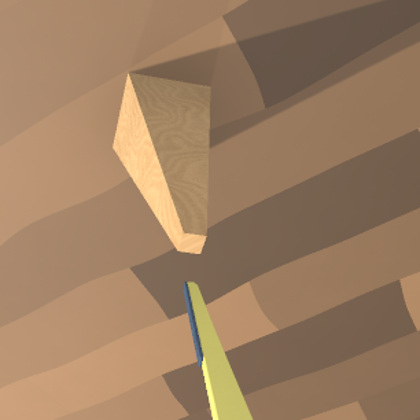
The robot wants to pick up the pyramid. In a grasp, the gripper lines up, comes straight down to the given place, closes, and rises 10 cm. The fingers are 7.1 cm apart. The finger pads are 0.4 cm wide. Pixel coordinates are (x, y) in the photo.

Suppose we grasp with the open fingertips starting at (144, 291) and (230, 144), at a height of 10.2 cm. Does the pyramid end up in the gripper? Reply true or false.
true
